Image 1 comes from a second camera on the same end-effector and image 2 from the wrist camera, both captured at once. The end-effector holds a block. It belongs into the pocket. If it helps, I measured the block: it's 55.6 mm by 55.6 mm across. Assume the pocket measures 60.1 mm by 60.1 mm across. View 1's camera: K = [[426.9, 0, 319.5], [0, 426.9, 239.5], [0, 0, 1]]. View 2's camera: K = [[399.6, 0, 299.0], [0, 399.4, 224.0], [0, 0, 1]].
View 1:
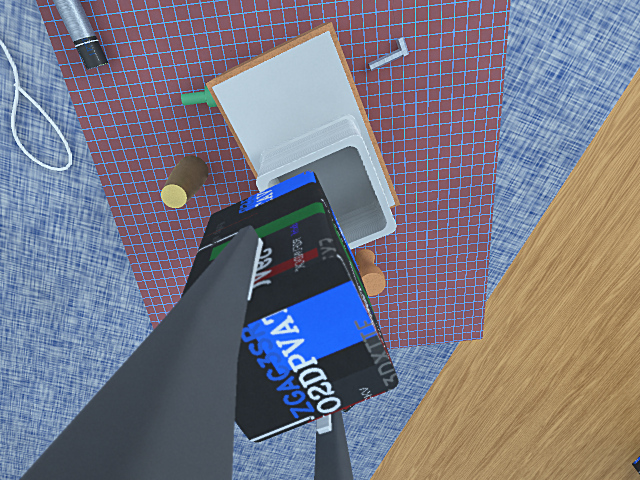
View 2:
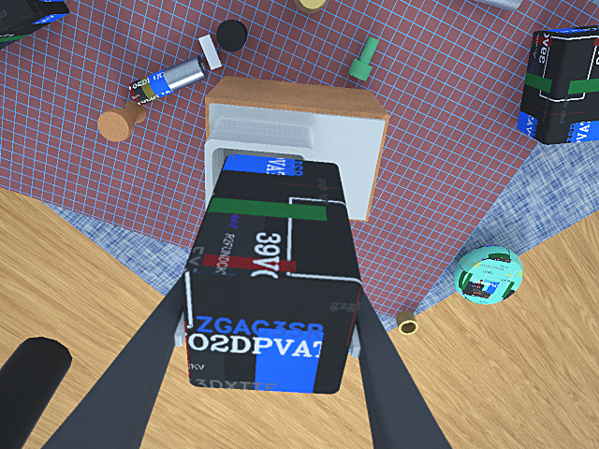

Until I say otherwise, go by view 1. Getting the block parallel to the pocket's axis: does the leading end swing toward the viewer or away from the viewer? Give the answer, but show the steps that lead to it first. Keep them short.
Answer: Leading end at (284, 240)
50 mm back along its center line: (287, 294)
If it were straight, that would be at (280, 297)
The difference has a component of 2.8 px toward the viewer
At about 2.12 px/mm, that's 2.8 / 2.12 = 1.3 mm
Its rear end leans asin(1.3 / 50) = 1° that way, so its leading end points away from the viewer
=> Toward

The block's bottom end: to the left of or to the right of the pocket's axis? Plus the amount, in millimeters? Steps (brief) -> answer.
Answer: Leading end at (284, 240), pocket at (328, 205)
Gap along the axis ≈ 57.7 mm
Pushed straight in, it lands at (288, 198)
Its miss has a component of 40.0 px to the left
Scale that way ≈ 1.6 px/mm
Offset = 40.0 / 1.6 = 25.0 mm
=> Left, 25.0 mm

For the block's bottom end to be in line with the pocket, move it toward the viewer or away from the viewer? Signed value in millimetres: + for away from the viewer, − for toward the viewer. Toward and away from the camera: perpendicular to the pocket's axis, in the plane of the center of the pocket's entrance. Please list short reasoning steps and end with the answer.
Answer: View 1: leading end at (284, 240), pocket at (328, 205)
View 2: leading end at (278, 207), pocket at (257, 194)
Let g be the gap along the axis, d the offset away from view 1's camera, and s the offset to the right in view 1
s ≈ -24.9 mm
In view 1 it looks 13.7 mm out along the axis: 0.38 g + 0.92 d + 0.11 s = 13.7
In view 2 it looks 4.6 mm out along the axis: 0.43 g - 0.23 d + 0.87 s = 4.6
Solving: g = 57.9 mm, d = -6.0 mm
=> 6.0

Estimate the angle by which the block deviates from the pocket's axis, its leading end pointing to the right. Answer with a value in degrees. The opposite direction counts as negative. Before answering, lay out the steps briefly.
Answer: Leading end at (284, 240)
50 mm back along its center line: (287, 294)
If it were straight, that would be at (280, 297)
The difference has a component of 7.4 px to the right
At about 2.54 px/mm, that's 7.4 / 2.54 = 2.9 mm
Its rear end leans asin(2.9 / 50) = 3° that way, so its leading end points to the left
=> -3
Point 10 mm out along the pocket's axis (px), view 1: (329, 212)
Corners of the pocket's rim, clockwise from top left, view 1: (263, 183), (355, 142), (389, 227), (304, 261)
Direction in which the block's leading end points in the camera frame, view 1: [-0.10, -0.42, 0.90]
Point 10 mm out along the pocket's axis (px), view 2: (256, 200)
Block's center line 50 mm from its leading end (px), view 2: (274, 268)
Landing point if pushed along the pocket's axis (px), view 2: (282, 167)
